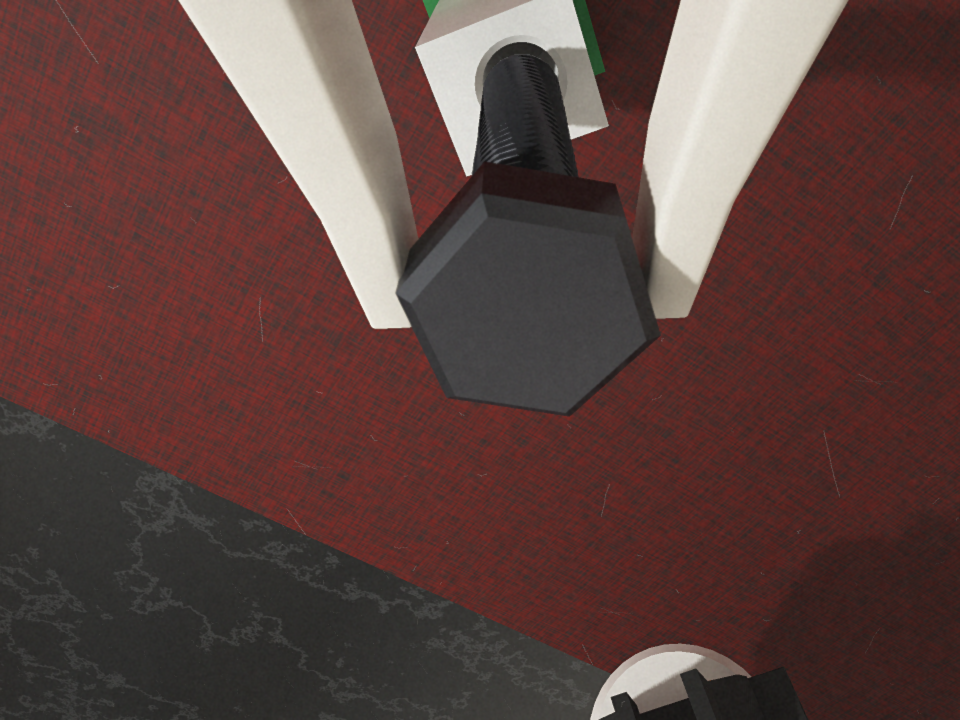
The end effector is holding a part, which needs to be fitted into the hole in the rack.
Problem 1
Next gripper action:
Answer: It's lined up and straight, so push it straight in.
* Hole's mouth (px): [520, 84]
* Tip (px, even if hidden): [521, 93]
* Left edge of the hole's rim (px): [482, 83]
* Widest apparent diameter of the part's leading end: 73 px
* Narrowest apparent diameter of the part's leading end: 71 px
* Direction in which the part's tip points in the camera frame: [0.03, -0.54, 0.84]

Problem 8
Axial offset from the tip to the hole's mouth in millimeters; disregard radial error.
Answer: Hard to tell when looking along the axis: roughly 0 to 18 mm. A side view would settle it.
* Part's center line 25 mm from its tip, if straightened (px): [521, 121]
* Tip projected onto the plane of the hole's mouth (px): [520, 84]
